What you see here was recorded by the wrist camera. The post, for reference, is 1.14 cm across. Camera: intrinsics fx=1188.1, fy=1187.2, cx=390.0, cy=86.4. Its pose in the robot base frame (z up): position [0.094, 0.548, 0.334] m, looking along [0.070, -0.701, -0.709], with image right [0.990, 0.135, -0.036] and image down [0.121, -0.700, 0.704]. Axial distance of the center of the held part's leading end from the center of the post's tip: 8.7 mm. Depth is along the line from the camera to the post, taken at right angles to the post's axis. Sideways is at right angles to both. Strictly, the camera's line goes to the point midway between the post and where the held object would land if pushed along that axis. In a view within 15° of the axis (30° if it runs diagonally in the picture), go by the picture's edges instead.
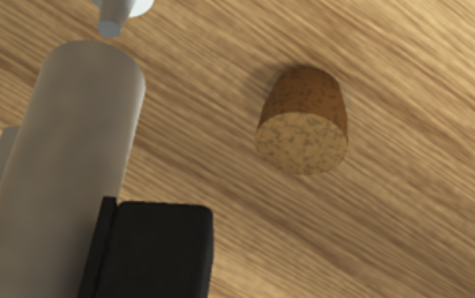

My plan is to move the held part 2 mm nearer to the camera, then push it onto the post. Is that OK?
Not yet. Swing the held part's tail end 5 degrees further from the camera, pivoting on its leading end. Then make that move, and guide it straight on.
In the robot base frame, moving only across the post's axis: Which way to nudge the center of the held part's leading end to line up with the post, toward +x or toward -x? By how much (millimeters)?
0 mm
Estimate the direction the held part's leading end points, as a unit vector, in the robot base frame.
[-0.02, -0.09, -1.00]
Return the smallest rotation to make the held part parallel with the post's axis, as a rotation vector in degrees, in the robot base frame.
[5, -1, 0]
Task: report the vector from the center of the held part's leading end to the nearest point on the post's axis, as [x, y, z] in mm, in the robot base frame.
[0.4, 1.9, 0.0]
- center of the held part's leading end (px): (93, 79)
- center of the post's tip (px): (108, 29)
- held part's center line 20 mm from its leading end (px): (64, 177)
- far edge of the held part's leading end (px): (82, 115)
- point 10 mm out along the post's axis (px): (94, 76)
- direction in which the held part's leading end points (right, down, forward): [0.00, -0.64, 0.77]
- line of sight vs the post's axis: 44 degrees
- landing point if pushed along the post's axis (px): (106, 38)
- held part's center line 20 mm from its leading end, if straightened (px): (61, 186)
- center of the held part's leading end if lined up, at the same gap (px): (96, 70)
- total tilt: 5 degrees
